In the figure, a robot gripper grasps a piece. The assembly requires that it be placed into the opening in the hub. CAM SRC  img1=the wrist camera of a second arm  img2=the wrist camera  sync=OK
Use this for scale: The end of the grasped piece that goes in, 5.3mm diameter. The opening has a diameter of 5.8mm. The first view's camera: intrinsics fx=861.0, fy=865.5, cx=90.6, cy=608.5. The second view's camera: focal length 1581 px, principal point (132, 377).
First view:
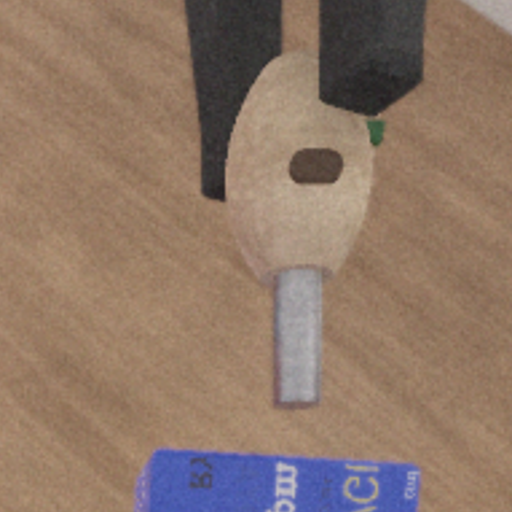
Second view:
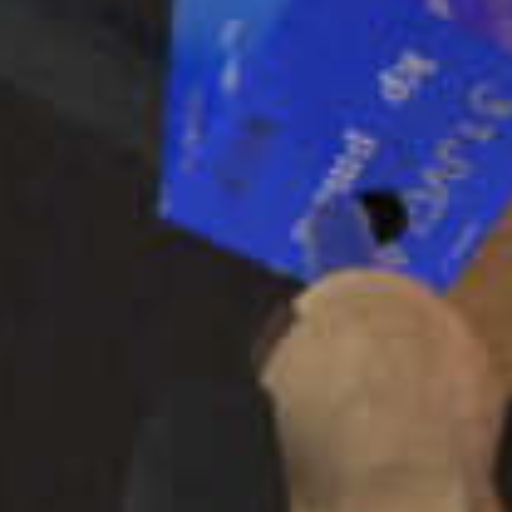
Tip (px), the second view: (334, 224)

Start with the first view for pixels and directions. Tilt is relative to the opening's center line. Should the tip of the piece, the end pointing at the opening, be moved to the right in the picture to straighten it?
No

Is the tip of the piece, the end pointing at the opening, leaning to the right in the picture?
Yes

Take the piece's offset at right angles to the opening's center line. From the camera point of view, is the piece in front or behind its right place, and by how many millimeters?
In front, 5.3 mm

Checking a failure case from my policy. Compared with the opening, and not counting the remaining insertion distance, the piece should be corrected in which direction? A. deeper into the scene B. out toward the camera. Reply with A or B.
A
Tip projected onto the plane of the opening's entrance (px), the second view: (330, 180)
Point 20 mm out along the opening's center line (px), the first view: (305, 301)
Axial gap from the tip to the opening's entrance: 7.1 mm
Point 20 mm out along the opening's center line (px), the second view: (394, 355)
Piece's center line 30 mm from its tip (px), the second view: (387, 448)
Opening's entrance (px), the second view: (374, 218)
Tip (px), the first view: (296, 405)
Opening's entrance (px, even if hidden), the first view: (293, 475)
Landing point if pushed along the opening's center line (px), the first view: (292, 469)
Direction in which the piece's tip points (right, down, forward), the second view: [-0.01, -0.56, 0.83]

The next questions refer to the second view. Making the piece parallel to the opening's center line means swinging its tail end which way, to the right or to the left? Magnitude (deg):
Left, 4°

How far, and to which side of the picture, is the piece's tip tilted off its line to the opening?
4° to the left
